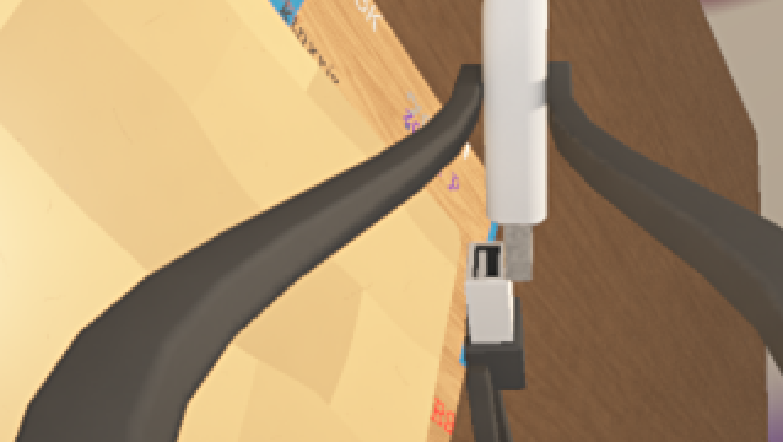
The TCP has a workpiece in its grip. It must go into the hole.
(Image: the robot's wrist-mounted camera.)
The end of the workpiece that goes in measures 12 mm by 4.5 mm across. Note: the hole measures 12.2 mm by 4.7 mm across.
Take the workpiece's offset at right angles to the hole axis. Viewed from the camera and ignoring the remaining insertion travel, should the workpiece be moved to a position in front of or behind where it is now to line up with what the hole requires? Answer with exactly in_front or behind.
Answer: behind
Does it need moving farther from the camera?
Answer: Yes.
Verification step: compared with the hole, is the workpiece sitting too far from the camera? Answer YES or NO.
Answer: NO
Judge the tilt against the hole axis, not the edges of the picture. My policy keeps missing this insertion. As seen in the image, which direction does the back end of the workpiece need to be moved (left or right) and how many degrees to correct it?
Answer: Left, 3 degrees
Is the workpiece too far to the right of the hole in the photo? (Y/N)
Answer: Y
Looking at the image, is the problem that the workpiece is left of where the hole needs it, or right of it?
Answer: It's right of it.
